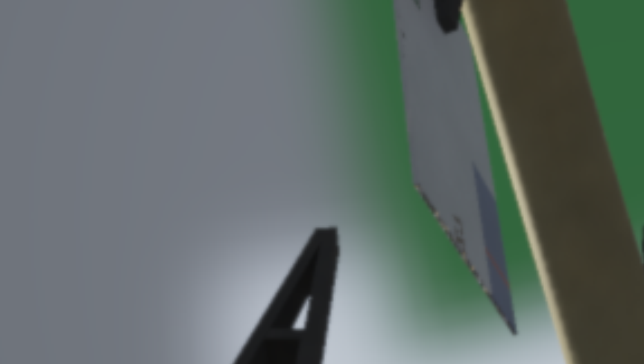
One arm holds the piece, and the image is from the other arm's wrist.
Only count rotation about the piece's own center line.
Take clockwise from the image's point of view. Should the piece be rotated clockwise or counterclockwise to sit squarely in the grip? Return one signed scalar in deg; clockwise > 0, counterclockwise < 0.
-3

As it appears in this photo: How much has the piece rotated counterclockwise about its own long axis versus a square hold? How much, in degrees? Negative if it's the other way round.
-3

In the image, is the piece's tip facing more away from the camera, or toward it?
Toward

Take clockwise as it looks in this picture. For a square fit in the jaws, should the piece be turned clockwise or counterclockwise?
Counterclockwise

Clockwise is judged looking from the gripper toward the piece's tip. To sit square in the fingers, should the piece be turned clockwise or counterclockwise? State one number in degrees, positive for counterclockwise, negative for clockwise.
-3
